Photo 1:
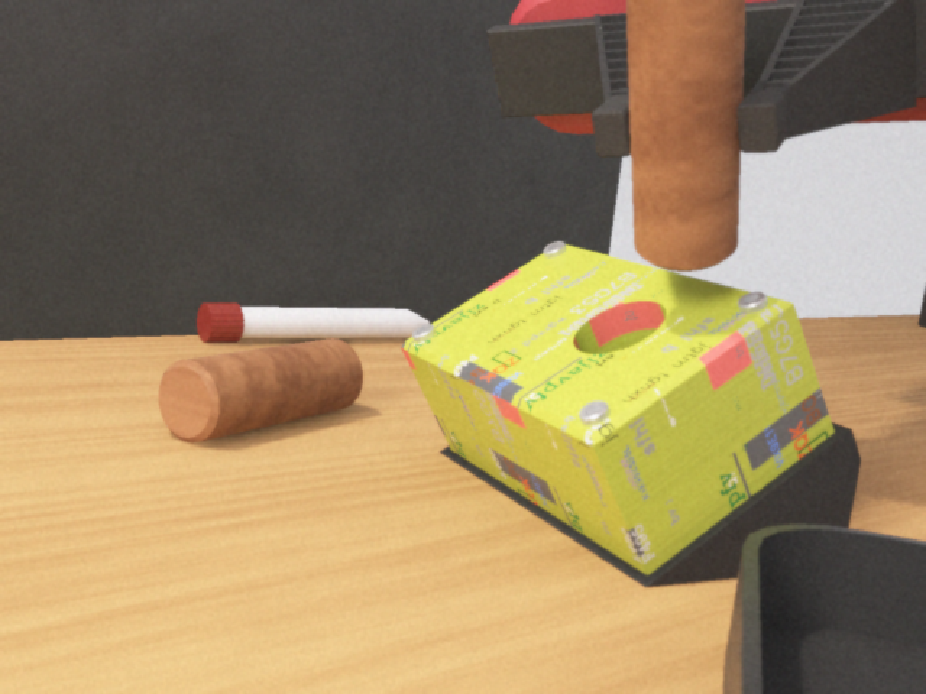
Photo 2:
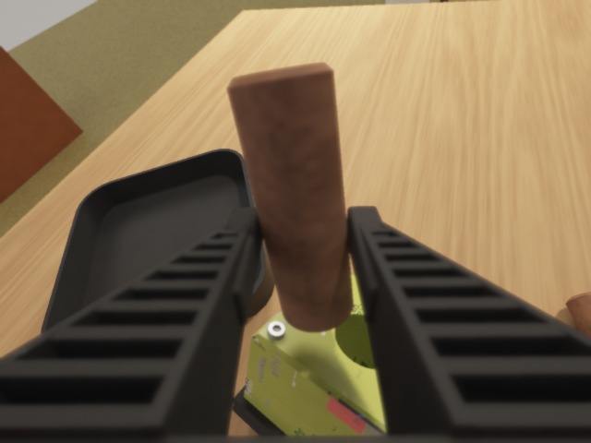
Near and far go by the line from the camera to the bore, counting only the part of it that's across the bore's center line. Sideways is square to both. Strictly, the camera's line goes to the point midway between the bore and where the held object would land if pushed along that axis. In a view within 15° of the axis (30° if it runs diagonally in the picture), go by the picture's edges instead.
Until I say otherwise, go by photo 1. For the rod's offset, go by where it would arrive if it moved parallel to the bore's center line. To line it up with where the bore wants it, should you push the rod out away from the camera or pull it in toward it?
Push out

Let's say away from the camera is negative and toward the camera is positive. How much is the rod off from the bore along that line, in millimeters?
+6.3 mm

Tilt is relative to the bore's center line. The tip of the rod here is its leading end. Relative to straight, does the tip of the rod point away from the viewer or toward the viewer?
away

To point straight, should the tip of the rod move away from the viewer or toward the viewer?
toward

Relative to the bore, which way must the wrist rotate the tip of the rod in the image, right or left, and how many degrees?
Right, 16 degrees

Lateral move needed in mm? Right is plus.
-18.9 mm
